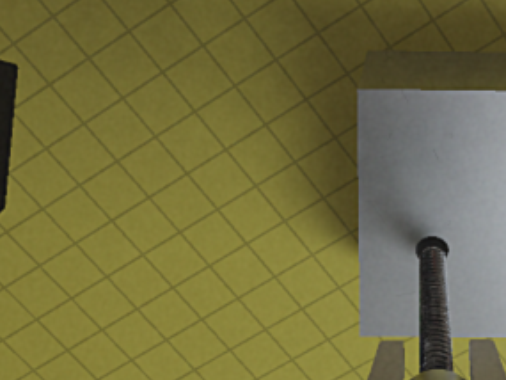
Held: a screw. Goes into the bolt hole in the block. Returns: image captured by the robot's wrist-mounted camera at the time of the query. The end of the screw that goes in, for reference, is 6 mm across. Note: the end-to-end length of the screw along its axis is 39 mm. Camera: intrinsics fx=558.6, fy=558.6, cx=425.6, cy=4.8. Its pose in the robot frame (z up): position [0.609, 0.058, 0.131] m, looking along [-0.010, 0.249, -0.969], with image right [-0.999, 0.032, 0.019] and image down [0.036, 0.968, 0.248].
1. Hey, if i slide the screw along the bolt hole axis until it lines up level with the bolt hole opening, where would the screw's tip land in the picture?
(432, 252)

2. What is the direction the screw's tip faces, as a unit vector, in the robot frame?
[-0.01, 0.00, -1.00]

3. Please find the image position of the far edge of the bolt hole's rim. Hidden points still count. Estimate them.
(432, 264)

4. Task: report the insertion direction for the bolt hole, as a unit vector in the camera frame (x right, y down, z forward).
[-0.02, -0.25, 0.97]

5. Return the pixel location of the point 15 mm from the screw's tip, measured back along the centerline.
(434, 311)

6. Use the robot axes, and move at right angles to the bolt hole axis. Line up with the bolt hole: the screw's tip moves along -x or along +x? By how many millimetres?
0.0 mm

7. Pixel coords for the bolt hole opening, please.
(432, 250)

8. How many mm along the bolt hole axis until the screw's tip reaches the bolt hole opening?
1.6 mm

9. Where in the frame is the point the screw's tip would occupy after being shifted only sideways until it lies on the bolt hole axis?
(432, 255)

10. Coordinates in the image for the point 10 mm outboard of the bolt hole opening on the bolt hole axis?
(433, 283)

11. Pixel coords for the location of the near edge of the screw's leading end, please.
(431, 246)

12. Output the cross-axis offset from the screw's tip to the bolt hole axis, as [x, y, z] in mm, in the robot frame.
[0.0, -0.5, 0.0]

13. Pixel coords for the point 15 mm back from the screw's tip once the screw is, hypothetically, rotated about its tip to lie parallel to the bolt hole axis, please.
(434, 310)

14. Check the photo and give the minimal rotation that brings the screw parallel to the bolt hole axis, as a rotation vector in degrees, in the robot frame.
[0, 0, 0]
